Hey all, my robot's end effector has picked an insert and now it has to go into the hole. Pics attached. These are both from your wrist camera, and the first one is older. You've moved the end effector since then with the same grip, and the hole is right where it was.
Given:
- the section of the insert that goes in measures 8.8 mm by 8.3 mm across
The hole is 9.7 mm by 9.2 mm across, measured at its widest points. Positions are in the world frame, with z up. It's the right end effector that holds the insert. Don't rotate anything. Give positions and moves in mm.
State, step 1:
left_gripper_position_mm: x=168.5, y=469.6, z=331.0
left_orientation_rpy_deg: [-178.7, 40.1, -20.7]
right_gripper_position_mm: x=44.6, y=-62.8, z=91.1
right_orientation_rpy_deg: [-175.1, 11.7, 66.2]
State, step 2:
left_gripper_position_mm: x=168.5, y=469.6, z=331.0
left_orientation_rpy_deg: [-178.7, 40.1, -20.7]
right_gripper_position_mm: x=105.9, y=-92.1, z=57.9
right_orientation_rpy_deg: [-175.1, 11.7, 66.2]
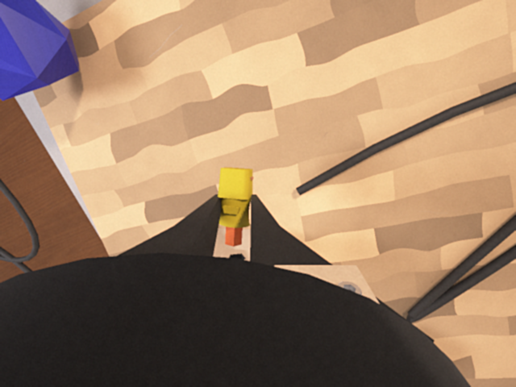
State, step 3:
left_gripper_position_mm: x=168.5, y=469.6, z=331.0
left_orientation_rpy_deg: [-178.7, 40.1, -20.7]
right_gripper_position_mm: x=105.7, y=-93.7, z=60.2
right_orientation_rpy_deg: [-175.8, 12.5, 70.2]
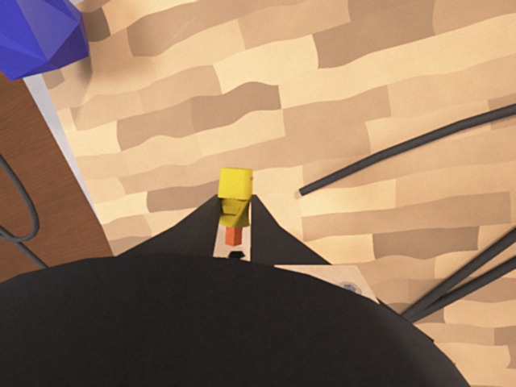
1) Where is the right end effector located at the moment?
x=105.7, y=-93.7, z=60.2
